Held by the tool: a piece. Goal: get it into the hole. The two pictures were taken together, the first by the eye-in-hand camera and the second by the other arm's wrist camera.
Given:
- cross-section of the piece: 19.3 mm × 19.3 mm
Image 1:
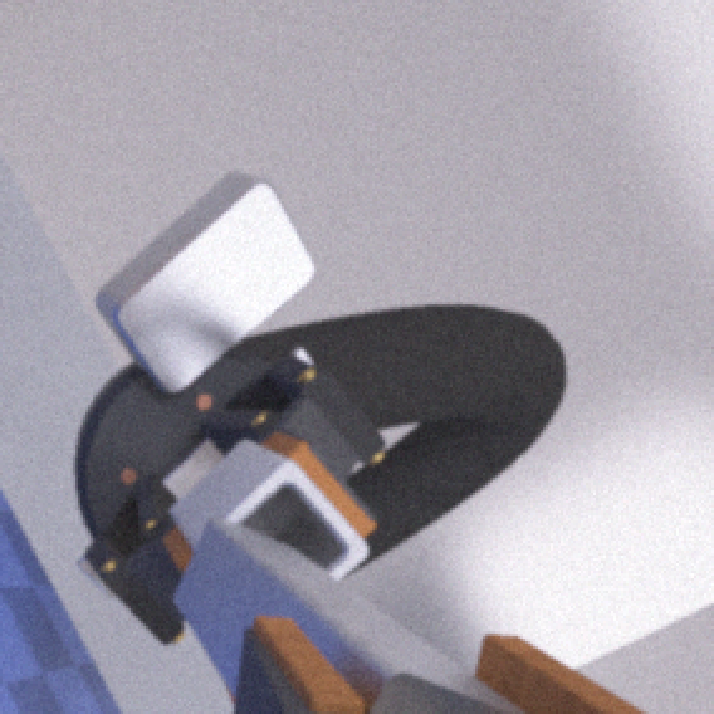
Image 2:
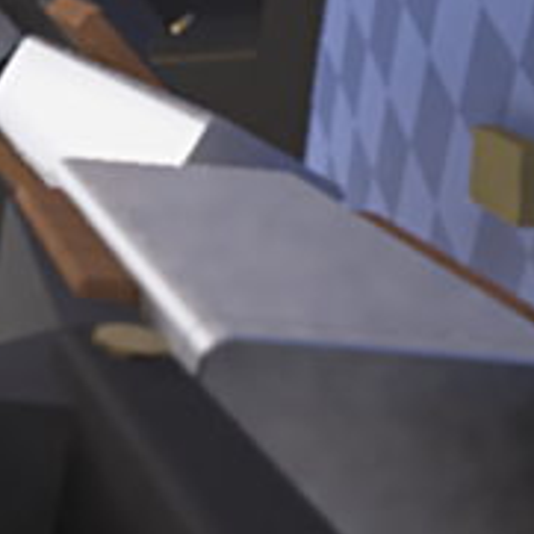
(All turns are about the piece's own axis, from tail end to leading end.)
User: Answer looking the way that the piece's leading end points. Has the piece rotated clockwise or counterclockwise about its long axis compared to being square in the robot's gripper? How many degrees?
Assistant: 18° clockwise
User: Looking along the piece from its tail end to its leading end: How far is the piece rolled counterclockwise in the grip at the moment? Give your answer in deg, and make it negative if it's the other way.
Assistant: -18
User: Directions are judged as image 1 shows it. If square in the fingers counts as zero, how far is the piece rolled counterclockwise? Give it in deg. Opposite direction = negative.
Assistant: -18
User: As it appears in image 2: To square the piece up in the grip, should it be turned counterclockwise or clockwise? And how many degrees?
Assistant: 18° clockwise
